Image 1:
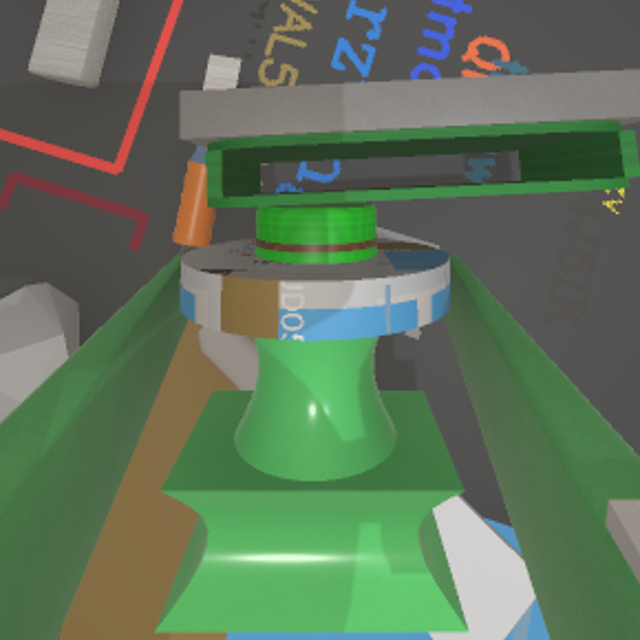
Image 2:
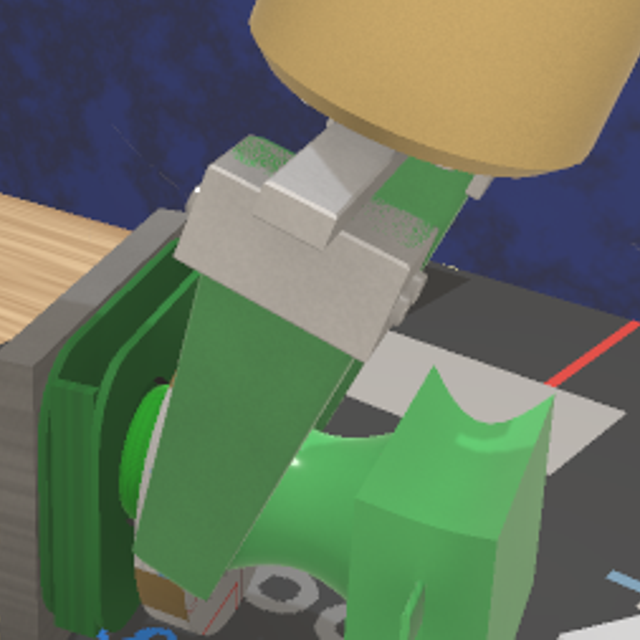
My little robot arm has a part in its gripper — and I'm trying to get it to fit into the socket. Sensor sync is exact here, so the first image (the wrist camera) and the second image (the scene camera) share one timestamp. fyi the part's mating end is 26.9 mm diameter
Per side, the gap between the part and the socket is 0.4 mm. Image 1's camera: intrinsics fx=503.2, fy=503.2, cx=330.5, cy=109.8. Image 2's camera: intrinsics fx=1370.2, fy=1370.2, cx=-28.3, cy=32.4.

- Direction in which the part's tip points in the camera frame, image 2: [-0.85, -0.13, 0.50]
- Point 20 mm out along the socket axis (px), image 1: [335, 290]

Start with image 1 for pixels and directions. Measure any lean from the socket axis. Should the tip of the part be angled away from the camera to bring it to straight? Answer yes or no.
yes

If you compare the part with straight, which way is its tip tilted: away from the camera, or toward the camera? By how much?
Toward the camera, 2 degrees
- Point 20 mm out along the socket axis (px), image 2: [245, 474]
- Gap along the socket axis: 0.9 mm
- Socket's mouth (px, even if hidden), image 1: [330, 199]
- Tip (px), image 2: [146, 450]
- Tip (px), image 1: [316, 204]
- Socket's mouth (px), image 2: [148, 451]
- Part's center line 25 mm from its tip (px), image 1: [316, 320]

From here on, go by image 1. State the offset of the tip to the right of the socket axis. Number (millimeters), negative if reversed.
-3.3

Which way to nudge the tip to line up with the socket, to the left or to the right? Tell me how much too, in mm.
3.3 mm right

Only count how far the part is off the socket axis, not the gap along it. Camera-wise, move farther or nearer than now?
Farther

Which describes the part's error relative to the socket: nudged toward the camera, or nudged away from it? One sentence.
It's nudged toward the camera.
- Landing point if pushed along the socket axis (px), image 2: [142, 449]
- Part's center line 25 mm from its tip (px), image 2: [267, 487]

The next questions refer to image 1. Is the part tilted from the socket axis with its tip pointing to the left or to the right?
Right

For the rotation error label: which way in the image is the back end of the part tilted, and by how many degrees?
Left, 3°
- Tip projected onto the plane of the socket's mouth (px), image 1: [316, 200]
